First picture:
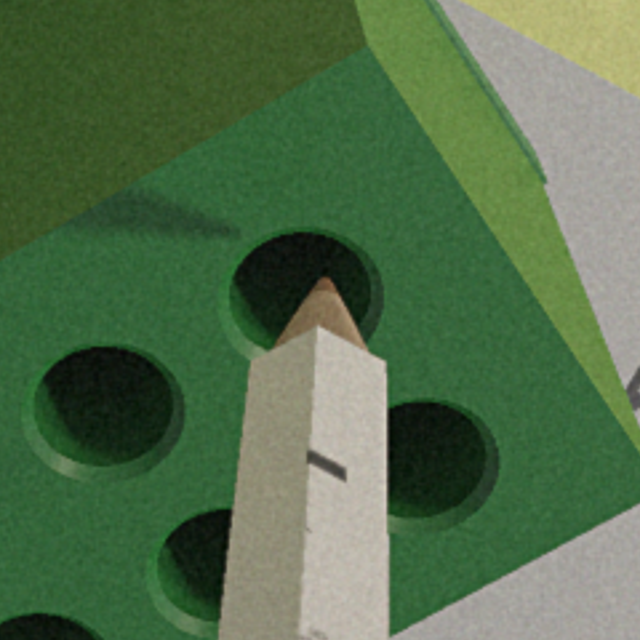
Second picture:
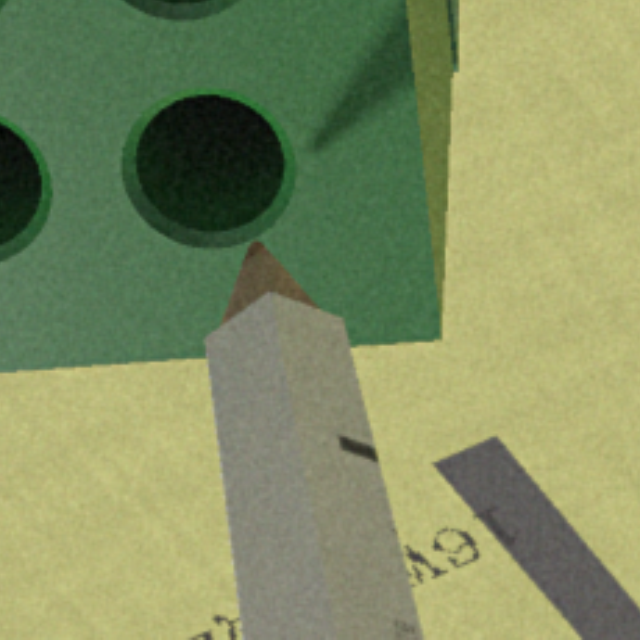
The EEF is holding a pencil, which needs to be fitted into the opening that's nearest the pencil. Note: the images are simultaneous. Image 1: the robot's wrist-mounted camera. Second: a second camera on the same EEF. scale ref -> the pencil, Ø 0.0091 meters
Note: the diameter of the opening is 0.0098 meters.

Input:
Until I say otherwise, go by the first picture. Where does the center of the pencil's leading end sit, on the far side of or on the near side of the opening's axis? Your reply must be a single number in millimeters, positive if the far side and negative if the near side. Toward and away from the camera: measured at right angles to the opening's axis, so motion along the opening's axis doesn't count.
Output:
-4.2

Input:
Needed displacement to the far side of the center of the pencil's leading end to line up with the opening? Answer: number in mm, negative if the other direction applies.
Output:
4.2

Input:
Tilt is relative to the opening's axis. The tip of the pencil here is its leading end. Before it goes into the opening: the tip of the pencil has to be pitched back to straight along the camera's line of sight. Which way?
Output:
Toward the lens

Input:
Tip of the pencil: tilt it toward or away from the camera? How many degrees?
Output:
Toward, 8°

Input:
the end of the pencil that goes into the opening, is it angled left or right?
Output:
right

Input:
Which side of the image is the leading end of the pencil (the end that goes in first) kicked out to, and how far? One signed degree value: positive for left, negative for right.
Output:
-6°

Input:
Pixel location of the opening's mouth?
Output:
(300, 301)

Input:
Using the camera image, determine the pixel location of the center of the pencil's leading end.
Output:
(324, 284)

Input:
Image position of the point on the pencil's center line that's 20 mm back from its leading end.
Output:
(317, 419)

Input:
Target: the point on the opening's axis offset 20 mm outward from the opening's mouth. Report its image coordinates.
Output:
(331, 468)

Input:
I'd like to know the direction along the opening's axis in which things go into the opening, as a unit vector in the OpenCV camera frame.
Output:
[-0.03, -0.37, 0.93]

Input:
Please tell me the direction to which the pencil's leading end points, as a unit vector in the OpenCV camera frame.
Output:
[0.10, -0.26, 0.96]

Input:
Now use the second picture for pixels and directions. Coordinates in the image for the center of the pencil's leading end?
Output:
(255, 247)

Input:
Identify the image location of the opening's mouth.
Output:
(208, 169)

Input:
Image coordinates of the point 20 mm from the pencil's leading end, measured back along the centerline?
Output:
(282, 387)

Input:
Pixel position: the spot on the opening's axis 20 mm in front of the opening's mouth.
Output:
(171, 314)

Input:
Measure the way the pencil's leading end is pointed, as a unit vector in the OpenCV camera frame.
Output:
[-0.13, -0.22, 0.97]

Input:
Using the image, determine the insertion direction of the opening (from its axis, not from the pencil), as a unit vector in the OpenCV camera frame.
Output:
[0.03, -0.28, 0.96]

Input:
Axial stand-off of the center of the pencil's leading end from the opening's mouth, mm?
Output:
5.5 mm

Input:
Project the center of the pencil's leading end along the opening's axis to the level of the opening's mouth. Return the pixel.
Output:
(263, 209)

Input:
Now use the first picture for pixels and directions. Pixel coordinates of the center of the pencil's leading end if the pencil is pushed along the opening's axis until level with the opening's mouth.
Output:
(316, 243)
